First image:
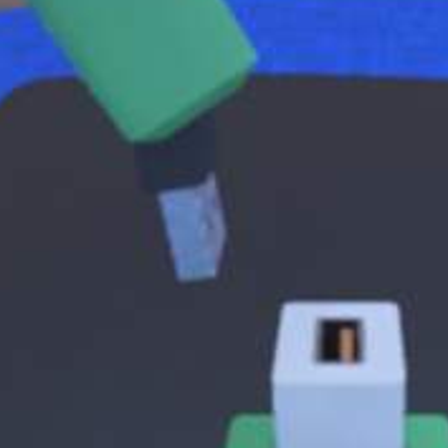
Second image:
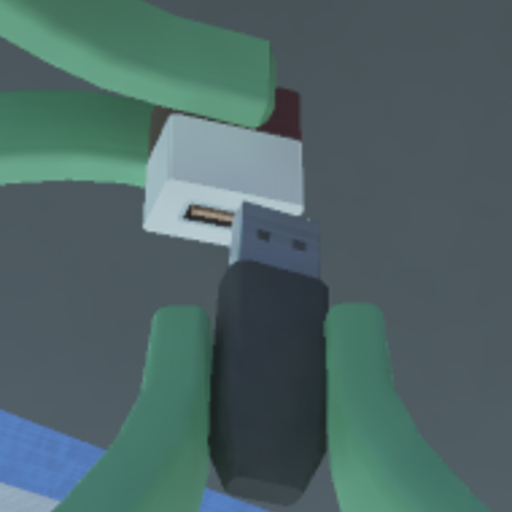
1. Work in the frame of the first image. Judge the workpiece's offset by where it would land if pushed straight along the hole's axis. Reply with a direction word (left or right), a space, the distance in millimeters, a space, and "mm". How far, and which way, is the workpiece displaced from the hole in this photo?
left 16.6 mm
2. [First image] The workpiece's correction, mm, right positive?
16.6 mm
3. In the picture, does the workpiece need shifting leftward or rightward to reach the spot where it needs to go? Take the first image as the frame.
It needs shifting rightward.
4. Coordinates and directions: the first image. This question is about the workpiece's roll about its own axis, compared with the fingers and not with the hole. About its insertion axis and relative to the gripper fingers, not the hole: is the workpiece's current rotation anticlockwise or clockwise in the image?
clockwise
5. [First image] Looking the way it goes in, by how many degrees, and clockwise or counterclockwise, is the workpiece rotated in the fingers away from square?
It's rotated 22° clockwise away from square.
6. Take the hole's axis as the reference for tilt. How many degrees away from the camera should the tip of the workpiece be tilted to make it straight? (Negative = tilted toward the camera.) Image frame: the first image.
-5°
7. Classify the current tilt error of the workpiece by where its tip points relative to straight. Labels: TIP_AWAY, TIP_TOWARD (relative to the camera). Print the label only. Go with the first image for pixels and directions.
TIP_AWAY
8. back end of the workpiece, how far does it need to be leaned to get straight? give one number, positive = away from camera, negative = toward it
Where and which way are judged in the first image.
+5°
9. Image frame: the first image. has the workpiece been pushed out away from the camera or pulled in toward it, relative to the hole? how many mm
pushed out away from the camera, 4.2 mm
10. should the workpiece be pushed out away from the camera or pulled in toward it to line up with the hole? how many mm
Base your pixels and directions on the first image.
pulled in toward the camera, 4.2 mm
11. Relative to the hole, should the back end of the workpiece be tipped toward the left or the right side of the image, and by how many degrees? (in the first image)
Toward the right side, 8 degrees
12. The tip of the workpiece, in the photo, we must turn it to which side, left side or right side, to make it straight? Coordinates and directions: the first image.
left
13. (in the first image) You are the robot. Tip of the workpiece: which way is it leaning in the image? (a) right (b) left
a
